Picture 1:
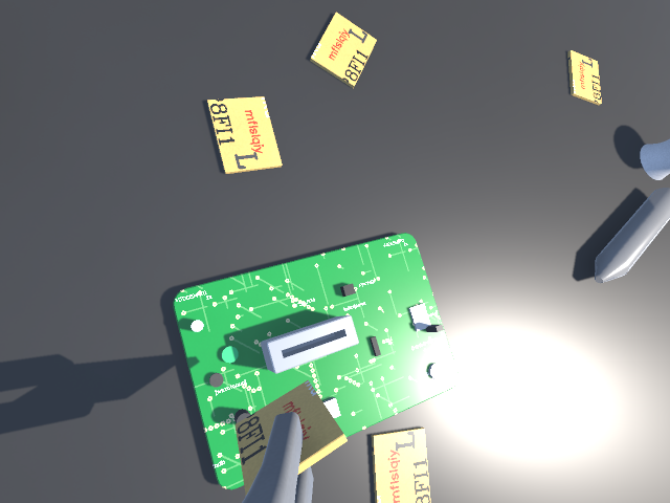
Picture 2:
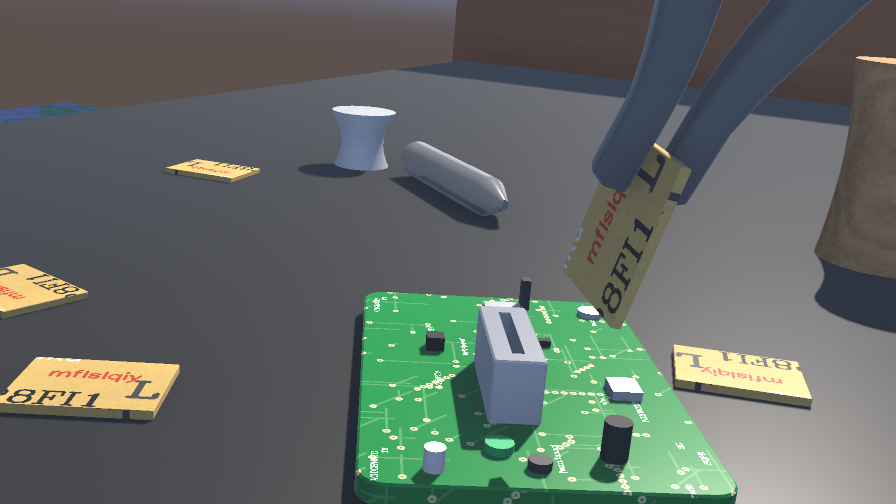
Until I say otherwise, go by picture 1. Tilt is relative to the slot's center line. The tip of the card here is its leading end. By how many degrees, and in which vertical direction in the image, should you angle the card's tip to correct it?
15° down
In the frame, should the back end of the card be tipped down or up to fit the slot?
up
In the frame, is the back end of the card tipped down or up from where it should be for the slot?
down
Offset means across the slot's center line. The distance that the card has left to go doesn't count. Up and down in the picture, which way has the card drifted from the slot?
Down
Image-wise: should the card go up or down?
Up
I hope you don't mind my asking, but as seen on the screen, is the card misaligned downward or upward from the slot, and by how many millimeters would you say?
Downward, 17.0 mm
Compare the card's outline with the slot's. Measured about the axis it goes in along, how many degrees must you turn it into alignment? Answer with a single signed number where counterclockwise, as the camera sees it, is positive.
-13 degrees
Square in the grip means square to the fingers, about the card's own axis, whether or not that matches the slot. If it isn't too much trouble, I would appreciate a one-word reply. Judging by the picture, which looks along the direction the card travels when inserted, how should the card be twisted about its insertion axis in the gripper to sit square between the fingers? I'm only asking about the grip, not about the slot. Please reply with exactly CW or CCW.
CW
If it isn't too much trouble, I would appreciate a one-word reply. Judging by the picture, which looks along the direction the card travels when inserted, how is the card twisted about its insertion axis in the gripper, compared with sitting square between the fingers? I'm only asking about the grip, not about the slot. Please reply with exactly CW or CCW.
CCW
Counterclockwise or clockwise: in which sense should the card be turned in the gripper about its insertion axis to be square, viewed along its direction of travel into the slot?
Clockwise
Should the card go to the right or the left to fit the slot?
It should go to the right.
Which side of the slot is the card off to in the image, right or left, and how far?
Left, 17.3 mm
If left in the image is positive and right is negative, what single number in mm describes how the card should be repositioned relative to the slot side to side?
-17.3 mm
